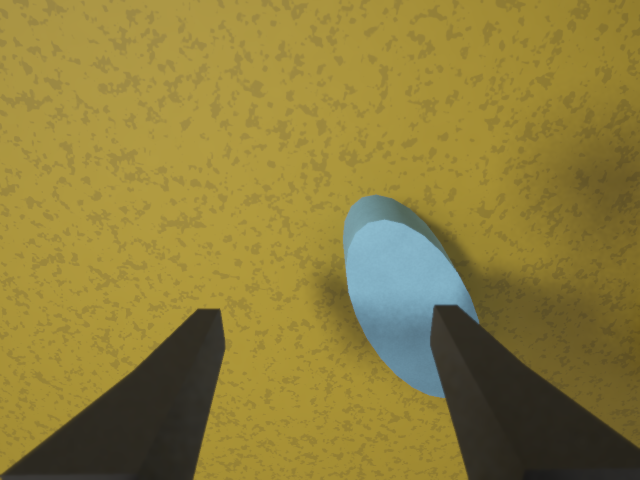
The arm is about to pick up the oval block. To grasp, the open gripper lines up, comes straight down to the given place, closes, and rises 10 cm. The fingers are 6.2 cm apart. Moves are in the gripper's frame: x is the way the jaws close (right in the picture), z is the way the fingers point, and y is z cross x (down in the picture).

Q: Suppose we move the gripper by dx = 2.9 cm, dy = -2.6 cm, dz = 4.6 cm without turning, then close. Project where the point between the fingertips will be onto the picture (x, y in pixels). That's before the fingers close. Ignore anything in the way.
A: [404, 191]

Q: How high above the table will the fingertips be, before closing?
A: 1.6 cm

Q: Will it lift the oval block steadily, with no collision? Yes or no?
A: No
